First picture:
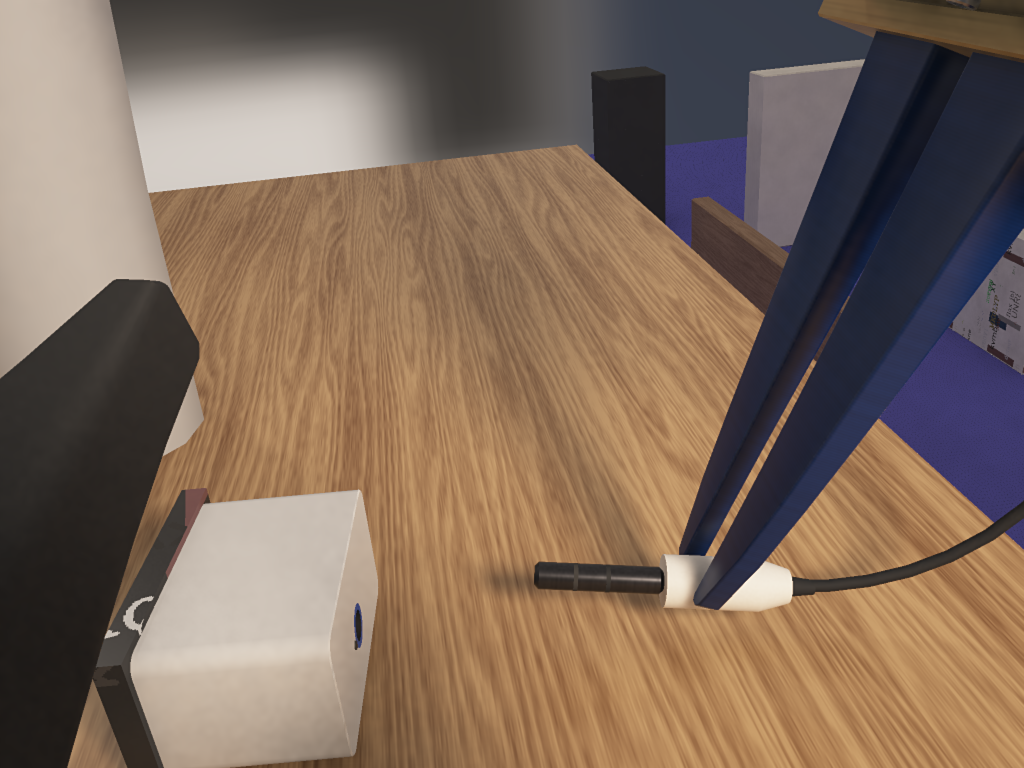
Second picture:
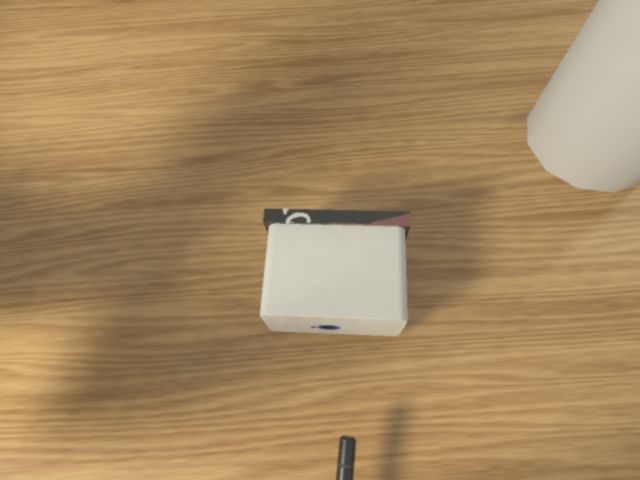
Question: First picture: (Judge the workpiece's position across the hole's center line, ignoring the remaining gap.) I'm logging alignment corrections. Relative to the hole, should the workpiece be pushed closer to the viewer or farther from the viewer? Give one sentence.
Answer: It should be pushed closer to the viewer.

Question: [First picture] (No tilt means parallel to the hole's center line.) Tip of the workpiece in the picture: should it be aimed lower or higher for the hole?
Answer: lower

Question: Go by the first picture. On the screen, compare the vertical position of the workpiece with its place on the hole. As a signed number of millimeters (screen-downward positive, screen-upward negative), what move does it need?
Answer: +7.6 mm
